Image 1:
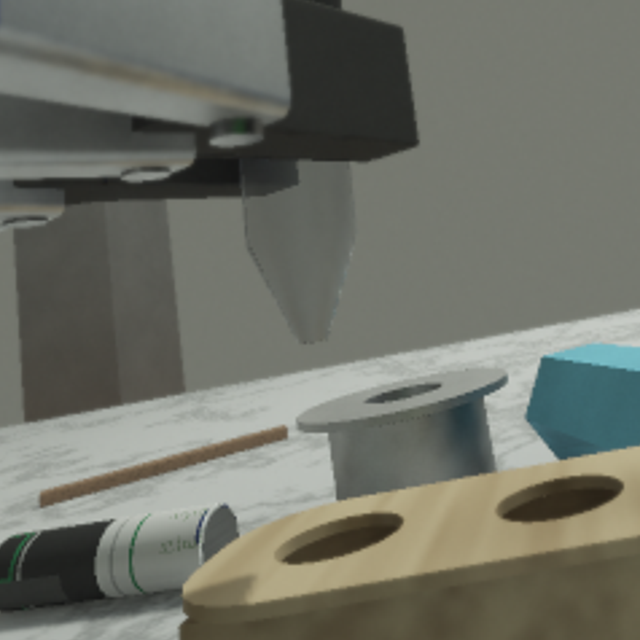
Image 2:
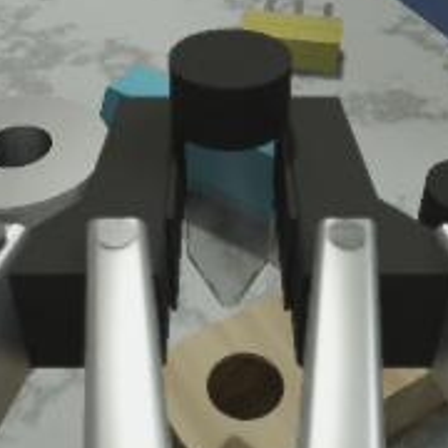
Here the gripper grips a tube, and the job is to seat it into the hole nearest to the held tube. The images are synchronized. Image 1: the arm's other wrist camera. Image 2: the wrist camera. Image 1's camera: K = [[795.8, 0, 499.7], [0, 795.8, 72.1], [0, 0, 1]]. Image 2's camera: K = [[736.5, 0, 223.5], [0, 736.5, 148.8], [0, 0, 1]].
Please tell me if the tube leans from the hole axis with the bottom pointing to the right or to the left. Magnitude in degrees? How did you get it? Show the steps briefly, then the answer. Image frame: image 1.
Bottom at (313, 342)
20 mm back along its center line: (298, 189)
If it were straight, that would be at (292, 190)
The difference has a component of 5.7 px to the right
At about 7.62 px/mm, that's 5.7 / 7.62 = 0.7 mm
Its tail end leans asin(0.7 / 20) = 2° that way, so its bottom points to the left
Answer: Left, 2 deg
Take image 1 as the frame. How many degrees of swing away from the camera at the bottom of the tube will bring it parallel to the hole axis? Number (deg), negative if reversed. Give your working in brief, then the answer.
If it were straight, the tube would be seen about 87° from end-on
It's seen about 89° from end-on
Its tail end leans 89 - 87 = 2° further from the camera, so its bottom points nearer to the camera
Answer: 2
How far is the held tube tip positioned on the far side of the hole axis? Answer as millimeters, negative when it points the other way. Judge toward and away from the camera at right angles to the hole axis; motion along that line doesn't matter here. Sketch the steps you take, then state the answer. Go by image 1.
Image 1: bottom at (313, 342), hole at (340, 536)
Image 2: bottom at (228, 300), hole at (245, 384)
Let g be the gap along the axis, d the offset away from image 1's camera, and s the offset to the right in image 1
s ≈ -0.1 mm
In image 1 it looks 22.6 mm out along the axis: 0.97 g + 0.25 d = 22.6
In image 2 it looks -3.4 mm across the axis (right is positive): -0.8 d + 0.59 s = -3.4
Solving: g = 22.2 mm, d = 4.2 mm
Answer: 4.2
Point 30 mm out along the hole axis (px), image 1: (305, 281)
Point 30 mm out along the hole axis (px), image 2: (248, 282)
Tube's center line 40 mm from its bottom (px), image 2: (230, 114)
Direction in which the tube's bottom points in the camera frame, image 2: [0.00, 0.81, 0.58]
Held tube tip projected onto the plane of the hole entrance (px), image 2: (228, 373)
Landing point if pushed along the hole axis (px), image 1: (338, 527)
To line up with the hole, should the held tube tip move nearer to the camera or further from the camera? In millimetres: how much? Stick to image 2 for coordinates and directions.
Nearer, 2.5 mm
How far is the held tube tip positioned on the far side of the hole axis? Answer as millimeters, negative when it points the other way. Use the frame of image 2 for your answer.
2.5
